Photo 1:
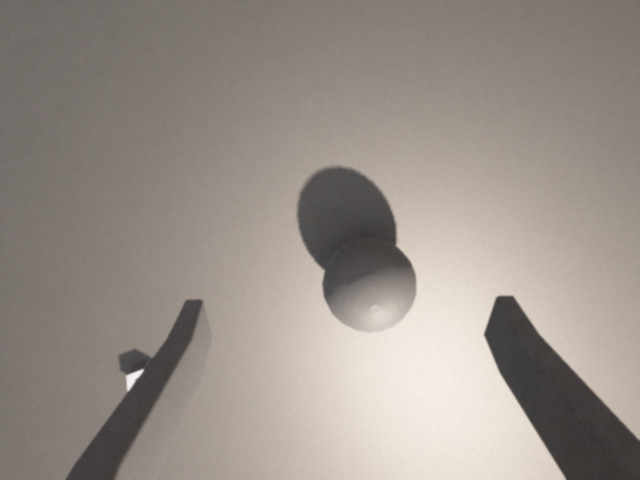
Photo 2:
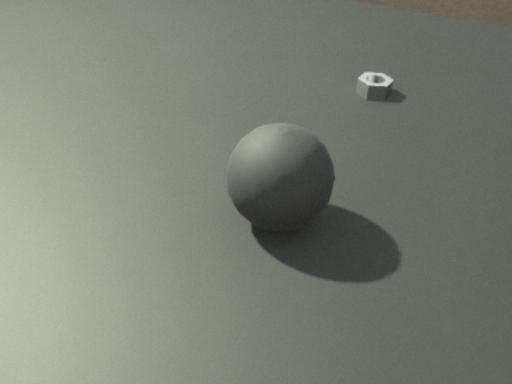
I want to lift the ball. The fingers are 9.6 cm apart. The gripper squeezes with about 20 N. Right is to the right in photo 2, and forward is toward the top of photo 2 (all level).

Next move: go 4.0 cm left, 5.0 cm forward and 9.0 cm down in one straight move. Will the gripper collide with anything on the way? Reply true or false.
false
